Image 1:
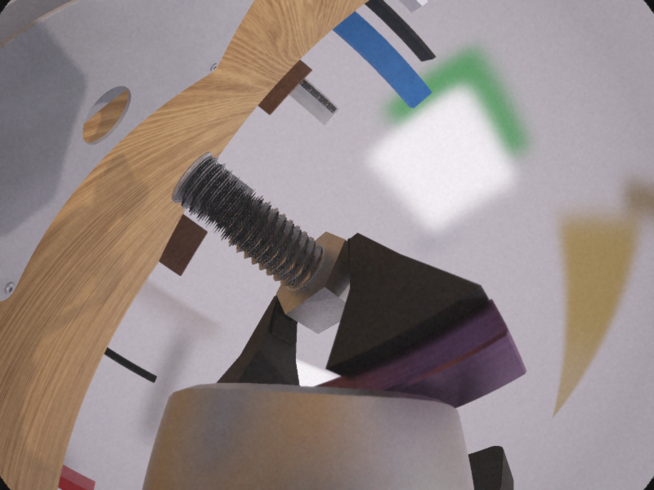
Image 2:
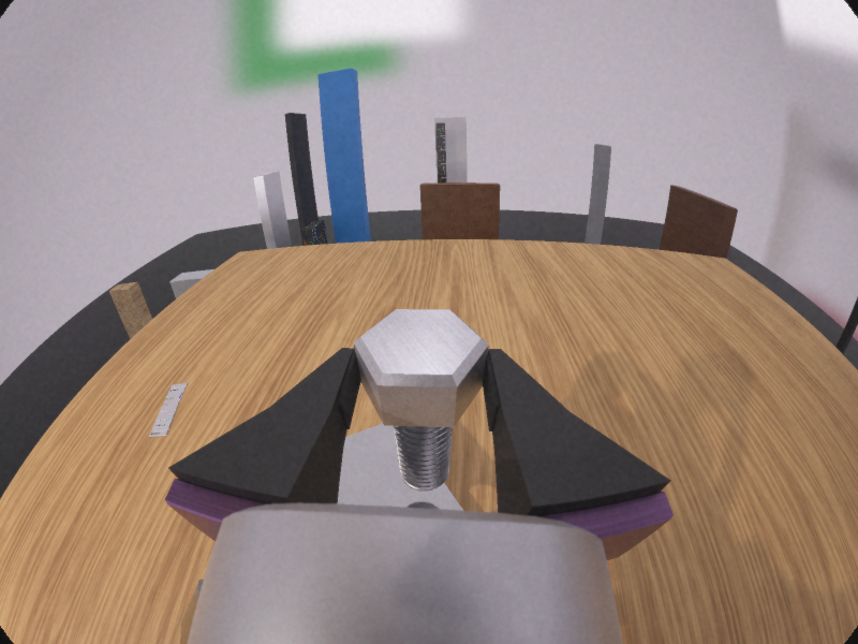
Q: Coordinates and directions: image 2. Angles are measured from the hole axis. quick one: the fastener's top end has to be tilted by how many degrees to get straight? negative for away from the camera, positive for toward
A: -3°

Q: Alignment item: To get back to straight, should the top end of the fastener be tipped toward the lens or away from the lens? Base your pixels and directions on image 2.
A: The top end should be tipped 3° away from the lens.

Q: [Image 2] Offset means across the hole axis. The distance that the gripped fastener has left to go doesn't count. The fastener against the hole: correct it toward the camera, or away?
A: toward the camera

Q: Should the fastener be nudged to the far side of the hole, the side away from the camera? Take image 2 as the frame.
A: No

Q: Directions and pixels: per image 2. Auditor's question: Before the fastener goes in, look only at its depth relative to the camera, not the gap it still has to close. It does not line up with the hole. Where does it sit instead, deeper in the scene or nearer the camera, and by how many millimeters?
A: Deeper in the scene, 6 mm

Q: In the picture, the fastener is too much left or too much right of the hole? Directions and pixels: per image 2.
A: Too much right

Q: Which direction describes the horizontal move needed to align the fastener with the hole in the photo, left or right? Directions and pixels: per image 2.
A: Left

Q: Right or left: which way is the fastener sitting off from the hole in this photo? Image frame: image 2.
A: right
